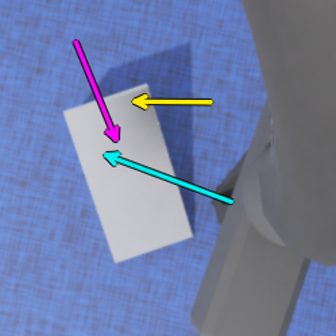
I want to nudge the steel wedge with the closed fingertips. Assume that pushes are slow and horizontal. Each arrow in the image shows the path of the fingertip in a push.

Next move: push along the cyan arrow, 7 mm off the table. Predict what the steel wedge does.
It slides, and turns clockwise by about 40° (seen from above).
